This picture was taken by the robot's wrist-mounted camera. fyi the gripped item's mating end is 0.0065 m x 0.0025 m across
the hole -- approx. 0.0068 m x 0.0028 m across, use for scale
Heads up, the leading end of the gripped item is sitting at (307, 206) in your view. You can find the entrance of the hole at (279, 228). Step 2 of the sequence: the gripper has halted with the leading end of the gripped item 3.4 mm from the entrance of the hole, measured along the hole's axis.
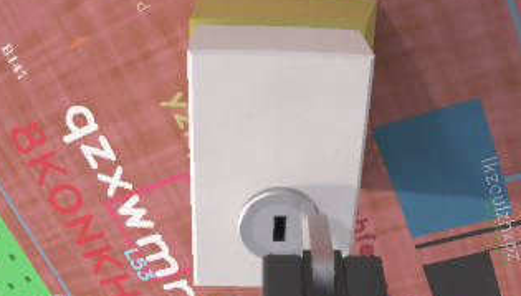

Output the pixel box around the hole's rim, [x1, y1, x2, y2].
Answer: [272, 215, 286, 241]

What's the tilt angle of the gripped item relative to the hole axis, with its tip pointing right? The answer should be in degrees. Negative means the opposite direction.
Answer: 0.8

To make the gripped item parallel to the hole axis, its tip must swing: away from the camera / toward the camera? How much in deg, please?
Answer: toward, 3.0°

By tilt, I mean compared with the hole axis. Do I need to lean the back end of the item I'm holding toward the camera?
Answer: No.

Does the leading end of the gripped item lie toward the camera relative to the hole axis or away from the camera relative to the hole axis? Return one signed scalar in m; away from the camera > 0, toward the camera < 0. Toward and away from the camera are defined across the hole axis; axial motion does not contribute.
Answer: -0.0070

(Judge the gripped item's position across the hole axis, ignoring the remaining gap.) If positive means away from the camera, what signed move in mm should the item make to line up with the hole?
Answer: +7.0 mm

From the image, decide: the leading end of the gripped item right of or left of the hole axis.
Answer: right

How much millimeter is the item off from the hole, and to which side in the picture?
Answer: 6.6 mm to the right

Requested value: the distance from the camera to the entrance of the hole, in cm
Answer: 14.2 cm

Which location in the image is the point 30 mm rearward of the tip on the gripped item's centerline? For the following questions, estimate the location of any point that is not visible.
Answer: (316, 285)

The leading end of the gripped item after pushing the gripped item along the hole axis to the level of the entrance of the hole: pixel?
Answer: (306, 198)
